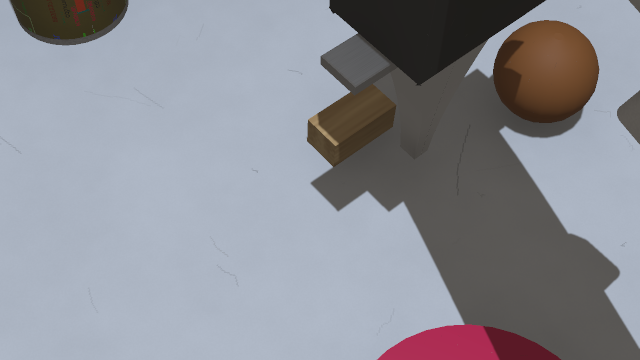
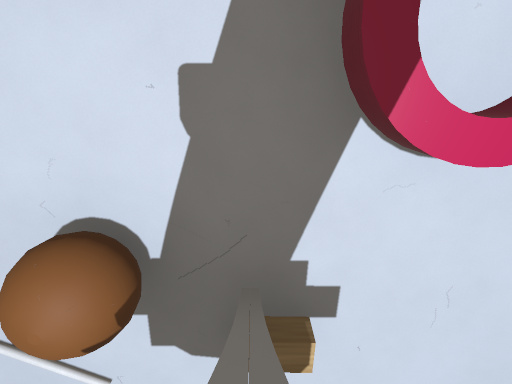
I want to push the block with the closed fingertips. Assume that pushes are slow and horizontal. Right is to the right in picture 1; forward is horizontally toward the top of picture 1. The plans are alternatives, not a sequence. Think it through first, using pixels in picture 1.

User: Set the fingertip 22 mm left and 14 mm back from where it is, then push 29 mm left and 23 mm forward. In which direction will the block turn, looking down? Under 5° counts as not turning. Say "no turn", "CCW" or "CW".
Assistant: Center of mass: (351, 123)
Path: (372, 171) to (315, 135)
Looking along the push, its line passes 18 mm left of the center of mass.
Pushing on the left turns it clockwise.
Answer: CW

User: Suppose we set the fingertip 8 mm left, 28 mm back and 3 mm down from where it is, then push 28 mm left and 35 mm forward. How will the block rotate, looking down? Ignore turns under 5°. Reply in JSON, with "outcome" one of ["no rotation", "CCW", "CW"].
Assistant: Center of mass: (351, 123)
Path: (401, 197) to (344, 141)
Looking along the push, its line passes 8 mm left of the center of mass.
Pushing on the left turns it clockwise.
Answer: {"outcome": "CW"}

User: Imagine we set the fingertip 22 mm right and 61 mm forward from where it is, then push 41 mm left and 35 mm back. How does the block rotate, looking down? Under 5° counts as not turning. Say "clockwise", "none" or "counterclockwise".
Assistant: Center of mass: (351, 123)
Path: (446, 63) to (375, 109)
The line of the push goes through the center of mass.
That leaves almost no lever to turn it.
Answer: none
